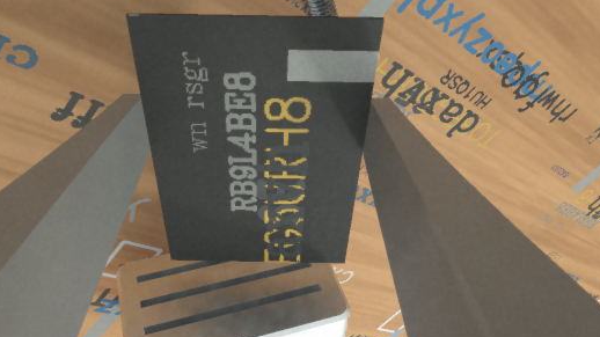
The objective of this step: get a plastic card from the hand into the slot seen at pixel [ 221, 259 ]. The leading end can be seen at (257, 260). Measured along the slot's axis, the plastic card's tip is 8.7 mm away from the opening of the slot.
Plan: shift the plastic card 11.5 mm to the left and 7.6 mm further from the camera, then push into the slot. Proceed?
No. Twist the plastic card 17 degrees anticlockwise, as seen from its back end. Then make that move, and push it straight in.
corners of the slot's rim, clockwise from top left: (136, 276), (300, 238), (302, 244), (137, 282)
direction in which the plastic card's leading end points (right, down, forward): [-0.01, 0.73, 0.68]
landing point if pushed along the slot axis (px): (258, 277)
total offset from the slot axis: 13.8 mm
